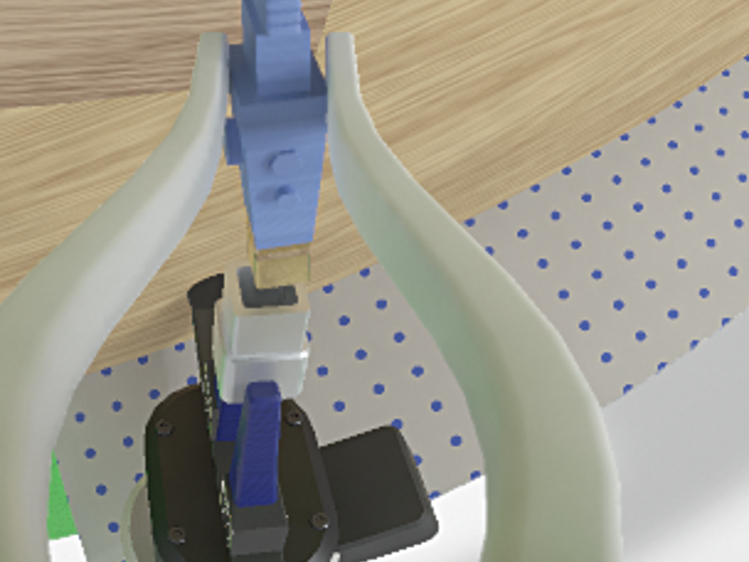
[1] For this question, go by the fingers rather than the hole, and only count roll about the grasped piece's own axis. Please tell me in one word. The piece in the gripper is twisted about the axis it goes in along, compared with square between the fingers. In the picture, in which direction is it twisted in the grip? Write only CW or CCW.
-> CCW
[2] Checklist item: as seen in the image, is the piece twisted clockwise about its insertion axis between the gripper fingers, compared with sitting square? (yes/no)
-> No
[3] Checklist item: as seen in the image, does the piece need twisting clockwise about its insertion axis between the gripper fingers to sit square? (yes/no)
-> Yes
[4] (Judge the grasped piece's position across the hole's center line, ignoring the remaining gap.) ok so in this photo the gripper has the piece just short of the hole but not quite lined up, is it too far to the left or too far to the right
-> too far to the right
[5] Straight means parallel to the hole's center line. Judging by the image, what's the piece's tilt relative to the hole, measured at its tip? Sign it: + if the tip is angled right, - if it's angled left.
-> 5.8°
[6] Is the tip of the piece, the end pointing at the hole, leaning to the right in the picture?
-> Yes
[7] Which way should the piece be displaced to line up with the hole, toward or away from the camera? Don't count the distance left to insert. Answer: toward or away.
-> away
